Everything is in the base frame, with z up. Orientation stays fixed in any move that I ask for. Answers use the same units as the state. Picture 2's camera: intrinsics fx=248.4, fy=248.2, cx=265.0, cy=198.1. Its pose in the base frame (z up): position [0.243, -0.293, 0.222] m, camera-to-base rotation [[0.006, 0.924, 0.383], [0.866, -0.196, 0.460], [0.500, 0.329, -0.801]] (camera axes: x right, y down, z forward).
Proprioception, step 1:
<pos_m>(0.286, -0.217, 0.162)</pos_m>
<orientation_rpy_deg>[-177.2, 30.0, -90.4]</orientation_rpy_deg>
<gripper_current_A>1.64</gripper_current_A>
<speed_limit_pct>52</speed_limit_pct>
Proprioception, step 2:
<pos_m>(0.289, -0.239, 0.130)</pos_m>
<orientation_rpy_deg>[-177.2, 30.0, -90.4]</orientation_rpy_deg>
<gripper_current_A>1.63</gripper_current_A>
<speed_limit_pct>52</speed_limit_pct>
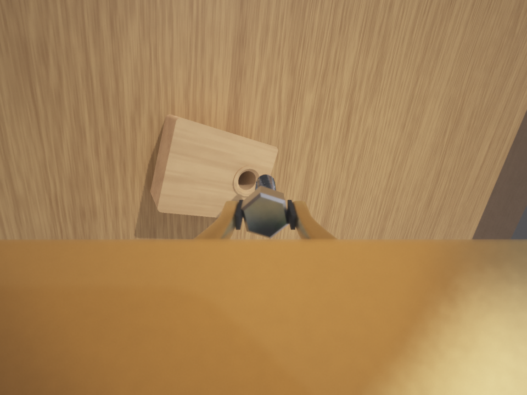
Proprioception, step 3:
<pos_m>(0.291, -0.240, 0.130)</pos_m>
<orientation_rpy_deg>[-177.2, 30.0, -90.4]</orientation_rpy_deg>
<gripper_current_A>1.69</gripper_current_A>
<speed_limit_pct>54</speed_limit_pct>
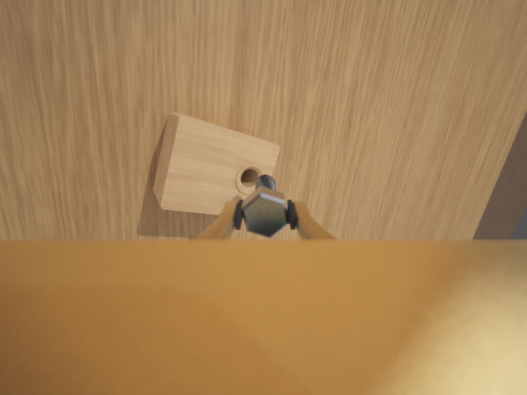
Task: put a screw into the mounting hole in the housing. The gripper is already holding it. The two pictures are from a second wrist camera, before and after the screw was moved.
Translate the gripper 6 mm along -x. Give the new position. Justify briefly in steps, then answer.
Now at (0.291, -0.240, 0.130)
Move by (-0.006, 0.000, 0.000)
x: 0.291 - 0.006 = 0.285
y: -0.240 + 0.000 = -0.240
z: 0.130 + 0.000 = 0.130
Answer: (0.285, -0.240, 0.130)
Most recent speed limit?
54%
